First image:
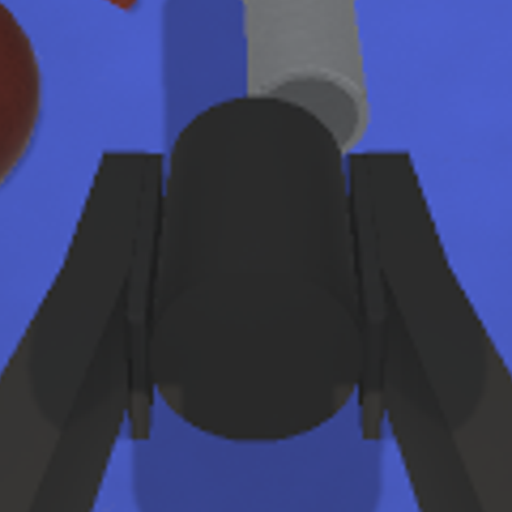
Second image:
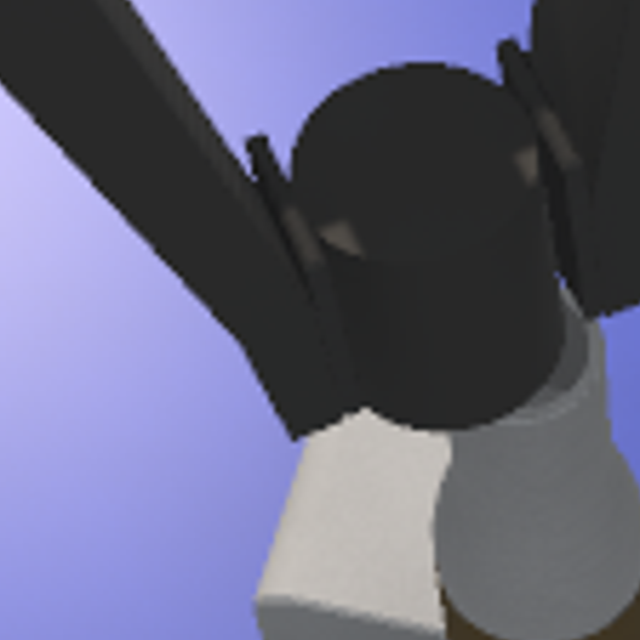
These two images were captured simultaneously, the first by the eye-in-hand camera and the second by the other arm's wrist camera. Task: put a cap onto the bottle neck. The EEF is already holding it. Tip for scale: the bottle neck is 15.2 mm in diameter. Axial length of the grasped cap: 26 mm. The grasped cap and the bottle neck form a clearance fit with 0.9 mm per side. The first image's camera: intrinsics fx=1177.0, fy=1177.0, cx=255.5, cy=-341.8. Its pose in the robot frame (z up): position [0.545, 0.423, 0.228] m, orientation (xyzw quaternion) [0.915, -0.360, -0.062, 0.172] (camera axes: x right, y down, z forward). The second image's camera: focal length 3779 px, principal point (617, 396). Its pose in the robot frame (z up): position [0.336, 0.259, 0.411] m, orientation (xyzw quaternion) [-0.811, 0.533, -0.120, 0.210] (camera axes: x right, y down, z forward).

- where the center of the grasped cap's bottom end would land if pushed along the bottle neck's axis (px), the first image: (255, 121)
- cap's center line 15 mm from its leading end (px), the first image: (256, 268)
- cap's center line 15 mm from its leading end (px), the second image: (429, 238)

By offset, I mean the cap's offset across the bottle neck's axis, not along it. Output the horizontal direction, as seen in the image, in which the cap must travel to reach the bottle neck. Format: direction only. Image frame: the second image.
right

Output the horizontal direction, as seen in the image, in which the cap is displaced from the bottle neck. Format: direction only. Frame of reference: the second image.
left

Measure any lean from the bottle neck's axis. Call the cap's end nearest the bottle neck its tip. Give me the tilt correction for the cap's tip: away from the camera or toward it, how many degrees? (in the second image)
Away from the camera, 5°

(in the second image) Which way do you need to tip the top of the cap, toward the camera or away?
toward
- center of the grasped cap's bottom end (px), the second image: (449, 335)
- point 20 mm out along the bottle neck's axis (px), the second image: (508, 237)
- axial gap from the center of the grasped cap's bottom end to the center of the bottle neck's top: 7.9 mm
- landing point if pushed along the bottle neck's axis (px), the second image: (455, 378)
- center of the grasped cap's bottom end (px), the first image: (256, 170)
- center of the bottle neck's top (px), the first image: (308, 118)

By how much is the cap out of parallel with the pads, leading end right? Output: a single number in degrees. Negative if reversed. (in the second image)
0

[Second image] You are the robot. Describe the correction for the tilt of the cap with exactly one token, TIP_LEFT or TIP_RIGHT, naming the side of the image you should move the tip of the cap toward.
TIP_LEFT

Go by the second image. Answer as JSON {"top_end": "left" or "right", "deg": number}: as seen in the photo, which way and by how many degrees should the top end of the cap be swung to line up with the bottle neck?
{"top_end": "right", "deg": 2}

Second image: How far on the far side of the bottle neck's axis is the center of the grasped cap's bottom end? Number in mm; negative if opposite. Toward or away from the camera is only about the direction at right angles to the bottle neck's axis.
-2.2
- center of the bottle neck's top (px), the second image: (520, 348)

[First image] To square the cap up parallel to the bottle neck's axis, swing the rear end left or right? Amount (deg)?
0°
